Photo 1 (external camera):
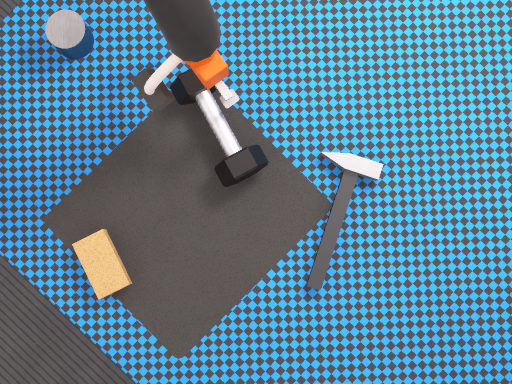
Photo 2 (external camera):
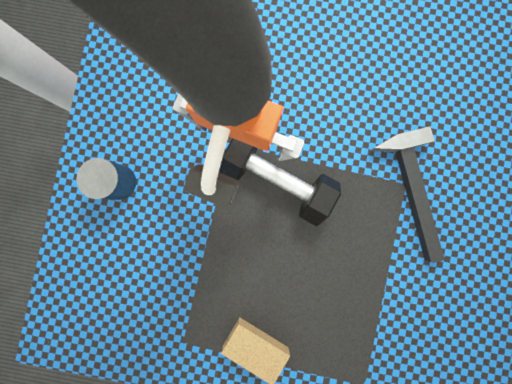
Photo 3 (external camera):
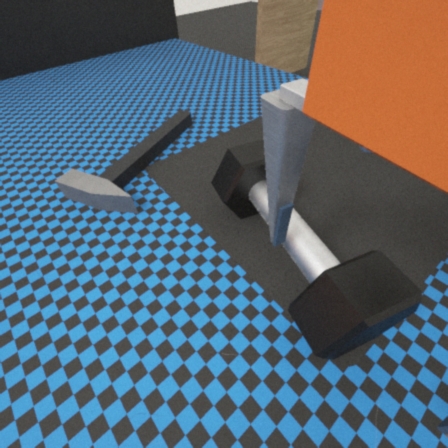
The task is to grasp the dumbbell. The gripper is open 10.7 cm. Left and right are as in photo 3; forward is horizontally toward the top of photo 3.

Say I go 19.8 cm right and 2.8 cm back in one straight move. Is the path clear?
No
